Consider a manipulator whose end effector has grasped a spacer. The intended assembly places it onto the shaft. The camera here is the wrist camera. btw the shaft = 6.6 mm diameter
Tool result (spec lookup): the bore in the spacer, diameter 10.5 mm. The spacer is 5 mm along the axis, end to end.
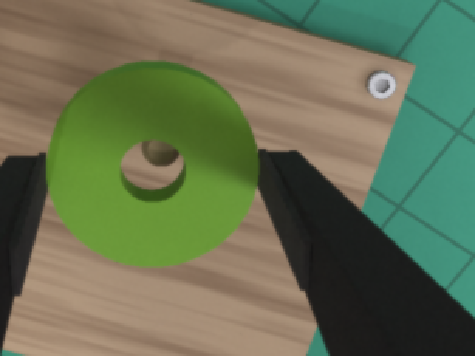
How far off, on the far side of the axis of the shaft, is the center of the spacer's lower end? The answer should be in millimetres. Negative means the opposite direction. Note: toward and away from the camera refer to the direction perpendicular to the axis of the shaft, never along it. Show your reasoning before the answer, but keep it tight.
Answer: Leading end at (151, 159), shaft at (160, 150)
Gap along the axis ≈ 2.0 mm
Pushed straight on, it lands at (152, 156)
Its miss has a component of 7.0 px away from the camera
Scale that way ≈ 5.74 px/mm
Offset = 7.0 / 5.74 = 1.2 mm
=> 1.2

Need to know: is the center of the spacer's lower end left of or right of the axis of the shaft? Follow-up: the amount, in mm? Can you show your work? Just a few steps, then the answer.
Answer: Leading end at (151, 159), shaft at (160, 150)
Gap along the axis ≈ 2.0 mm
Pushed straight on, it lands at (152, 156)
Its miss has a component of 7.9 px left
Scale that way ≈ 6.0 px/mm
Offset = 7.9 / 6.0 = 1.3 mm
=> left, 1.3 mm
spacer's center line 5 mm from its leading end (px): (152, 171)
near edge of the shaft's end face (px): (162, 137)
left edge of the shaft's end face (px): (147, 148)
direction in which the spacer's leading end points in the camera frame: [-0.01, -0.28, 0.96]
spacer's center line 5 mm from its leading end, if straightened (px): (150, 169)
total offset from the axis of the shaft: 1.8 mm
